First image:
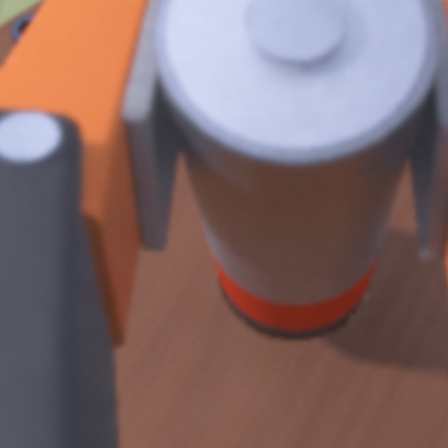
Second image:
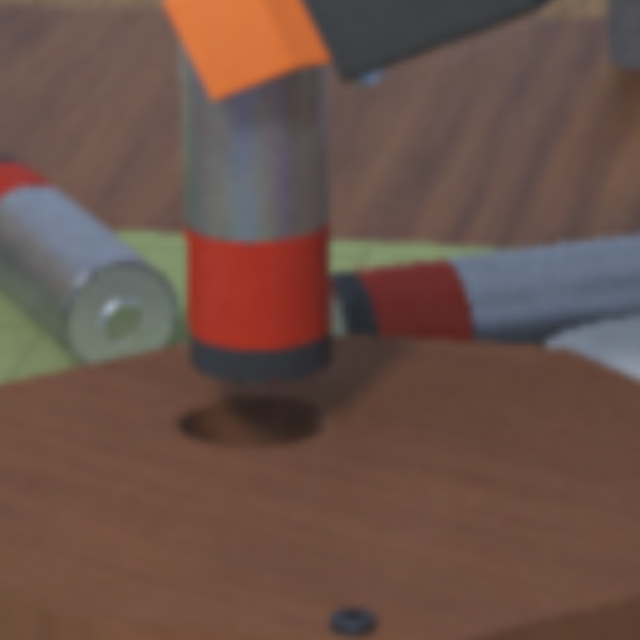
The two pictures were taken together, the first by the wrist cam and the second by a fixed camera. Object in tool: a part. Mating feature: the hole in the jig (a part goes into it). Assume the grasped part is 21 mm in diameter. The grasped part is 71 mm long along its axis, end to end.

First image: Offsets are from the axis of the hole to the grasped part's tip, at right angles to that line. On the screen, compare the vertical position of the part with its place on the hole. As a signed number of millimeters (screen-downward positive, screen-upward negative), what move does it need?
-1.4 mm
